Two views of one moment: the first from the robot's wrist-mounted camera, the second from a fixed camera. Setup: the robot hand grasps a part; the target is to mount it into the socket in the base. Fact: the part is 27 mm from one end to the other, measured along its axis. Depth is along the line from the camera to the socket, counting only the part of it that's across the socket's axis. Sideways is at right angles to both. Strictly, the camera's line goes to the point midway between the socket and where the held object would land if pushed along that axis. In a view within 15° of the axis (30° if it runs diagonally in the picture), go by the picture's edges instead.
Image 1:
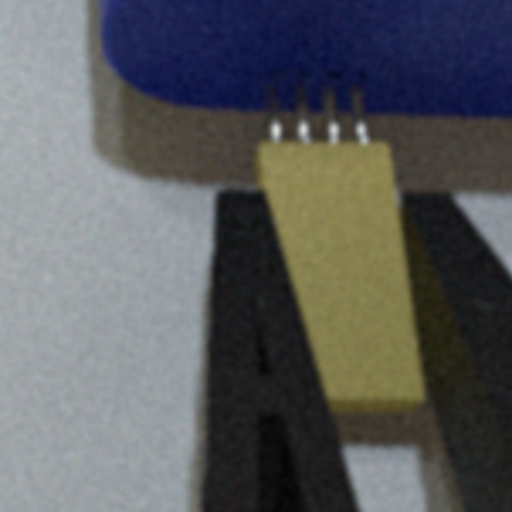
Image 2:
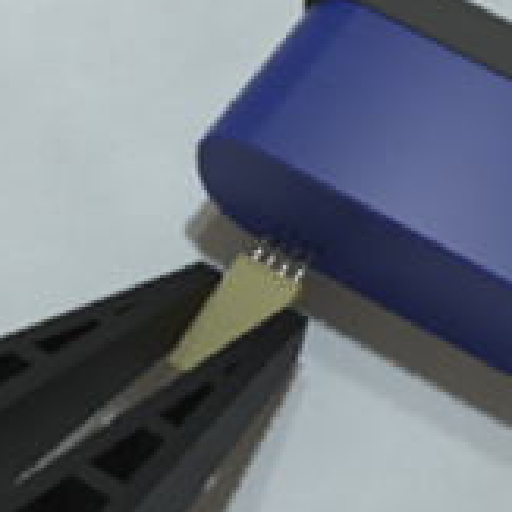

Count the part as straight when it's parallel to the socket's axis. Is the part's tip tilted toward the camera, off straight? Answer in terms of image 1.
Yes.

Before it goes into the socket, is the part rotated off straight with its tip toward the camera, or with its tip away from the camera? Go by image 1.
It's rotated with its tip toward the camera.

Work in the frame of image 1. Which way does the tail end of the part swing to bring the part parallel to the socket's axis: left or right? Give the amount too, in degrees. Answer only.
Right, 1.5 degrees

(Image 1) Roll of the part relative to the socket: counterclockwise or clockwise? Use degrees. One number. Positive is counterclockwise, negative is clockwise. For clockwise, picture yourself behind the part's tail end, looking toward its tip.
1.9
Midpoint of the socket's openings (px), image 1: (319, 75)
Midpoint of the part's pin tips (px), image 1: (313, 86)
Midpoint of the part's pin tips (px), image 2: (292, 243)
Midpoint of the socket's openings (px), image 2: (300, 240)
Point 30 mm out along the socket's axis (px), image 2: (190, 382)
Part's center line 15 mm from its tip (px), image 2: (240, 321)
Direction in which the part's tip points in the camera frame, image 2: [0.52, -0.77, 0.38]
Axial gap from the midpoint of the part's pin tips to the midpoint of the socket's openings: 1.2 mm
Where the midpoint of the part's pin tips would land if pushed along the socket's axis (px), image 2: (296, 238)
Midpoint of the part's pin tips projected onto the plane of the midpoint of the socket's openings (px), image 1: (311, 75)

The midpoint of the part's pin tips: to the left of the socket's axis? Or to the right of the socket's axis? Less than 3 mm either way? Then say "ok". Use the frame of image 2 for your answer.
ok

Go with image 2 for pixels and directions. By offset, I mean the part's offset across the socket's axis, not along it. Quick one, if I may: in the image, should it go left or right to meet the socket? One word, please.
right
